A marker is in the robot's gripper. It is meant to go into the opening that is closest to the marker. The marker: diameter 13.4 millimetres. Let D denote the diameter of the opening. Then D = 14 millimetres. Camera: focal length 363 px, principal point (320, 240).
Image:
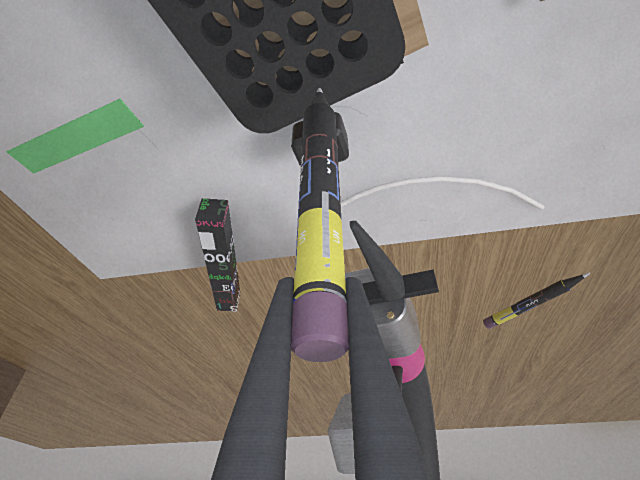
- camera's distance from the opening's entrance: 19.4 cm
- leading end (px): (319, 89)
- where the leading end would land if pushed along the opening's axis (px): (319, 74)
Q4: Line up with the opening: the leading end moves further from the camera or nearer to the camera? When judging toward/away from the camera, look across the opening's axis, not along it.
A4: nearer
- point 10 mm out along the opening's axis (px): (319, 73)
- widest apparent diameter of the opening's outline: 30 px
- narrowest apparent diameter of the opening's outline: 29 px
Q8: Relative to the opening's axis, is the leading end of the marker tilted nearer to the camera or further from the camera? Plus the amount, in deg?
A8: further, 0.9°
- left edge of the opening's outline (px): (305, 64)
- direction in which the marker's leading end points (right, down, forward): [0.00, -0.74, 0.67]
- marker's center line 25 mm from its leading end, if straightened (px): (319, 118)
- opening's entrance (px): (319, 64)
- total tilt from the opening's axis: 0.9°
